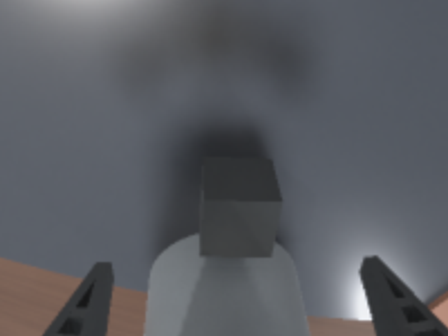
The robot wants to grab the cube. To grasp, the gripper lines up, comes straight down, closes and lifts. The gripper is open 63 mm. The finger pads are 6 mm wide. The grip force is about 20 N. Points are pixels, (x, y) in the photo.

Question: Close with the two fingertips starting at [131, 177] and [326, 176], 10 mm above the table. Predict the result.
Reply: It's held firmly, and lifts cleanly.
